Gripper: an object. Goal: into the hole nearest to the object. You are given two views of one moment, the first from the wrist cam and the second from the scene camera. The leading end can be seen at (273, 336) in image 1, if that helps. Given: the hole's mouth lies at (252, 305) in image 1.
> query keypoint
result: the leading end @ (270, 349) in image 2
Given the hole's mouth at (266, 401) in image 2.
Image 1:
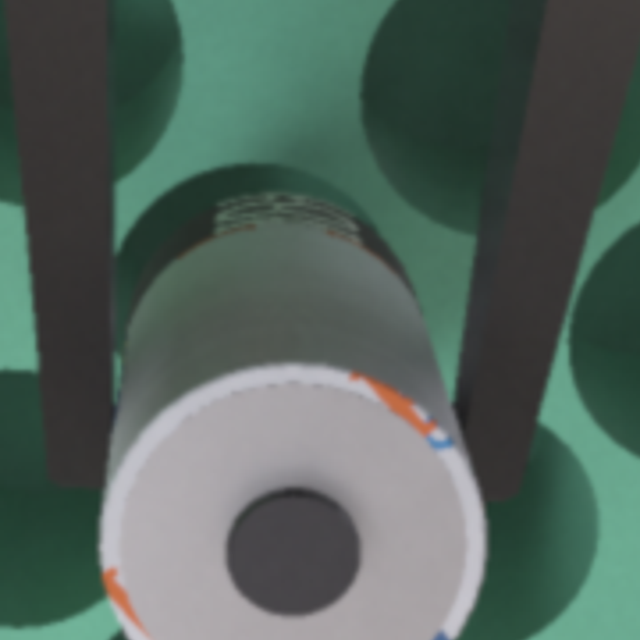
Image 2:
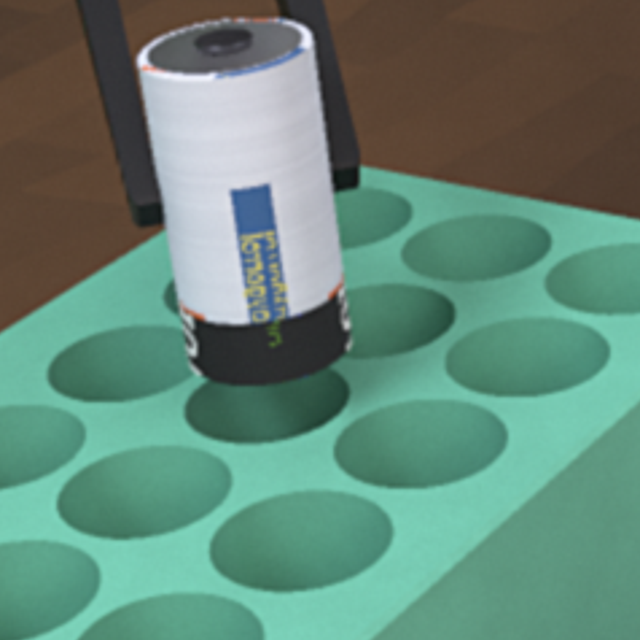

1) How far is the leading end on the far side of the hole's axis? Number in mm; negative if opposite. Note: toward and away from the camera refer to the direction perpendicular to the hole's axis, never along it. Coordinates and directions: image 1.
0.2

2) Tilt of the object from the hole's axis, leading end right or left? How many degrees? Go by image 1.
0 deg

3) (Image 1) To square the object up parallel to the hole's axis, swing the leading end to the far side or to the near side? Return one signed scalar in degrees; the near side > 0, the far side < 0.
2

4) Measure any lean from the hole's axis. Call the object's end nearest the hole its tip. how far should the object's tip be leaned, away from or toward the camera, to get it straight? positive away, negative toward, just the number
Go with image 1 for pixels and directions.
-2°
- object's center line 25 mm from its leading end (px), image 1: (281, 428)
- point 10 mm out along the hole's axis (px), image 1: (254, 339)
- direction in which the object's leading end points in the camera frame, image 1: [0.03, -0.32, 0.95]
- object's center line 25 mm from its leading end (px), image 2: (248, 202)
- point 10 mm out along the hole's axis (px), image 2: (258, 345)
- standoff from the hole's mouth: 8.9 mm
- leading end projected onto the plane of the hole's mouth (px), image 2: (277, 399)
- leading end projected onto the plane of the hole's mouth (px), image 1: (271, 306)
